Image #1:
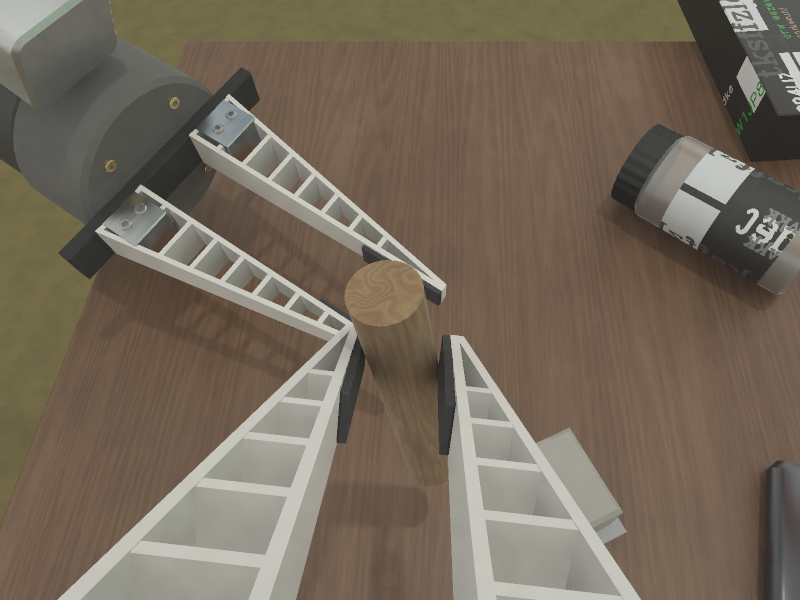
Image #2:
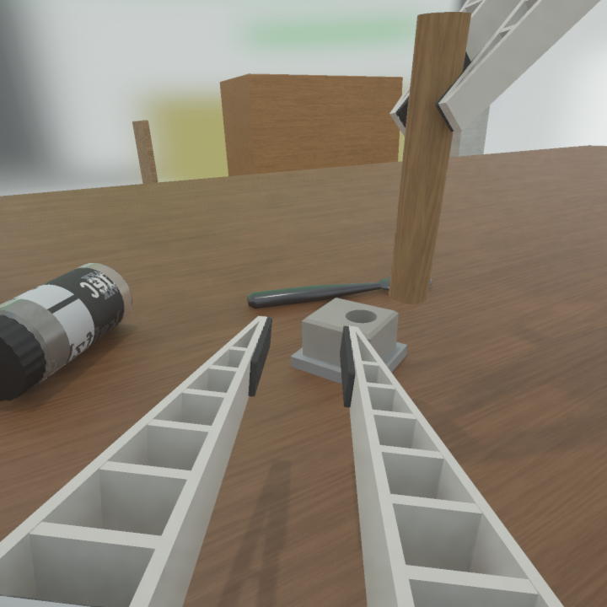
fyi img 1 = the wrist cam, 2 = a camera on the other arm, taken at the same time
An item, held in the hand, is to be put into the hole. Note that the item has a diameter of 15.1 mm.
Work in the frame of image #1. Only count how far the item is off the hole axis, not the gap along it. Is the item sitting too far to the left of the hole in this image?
Yes
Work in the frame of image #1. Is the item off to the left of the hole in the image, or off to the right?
It's off to the left.
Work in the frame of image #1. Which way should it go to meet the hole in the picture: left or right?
Right
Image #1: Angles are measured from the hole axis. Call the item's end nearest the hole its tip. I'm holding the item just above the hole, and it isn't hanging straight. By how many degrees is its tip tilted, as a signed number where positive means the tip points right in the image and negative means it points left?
6°
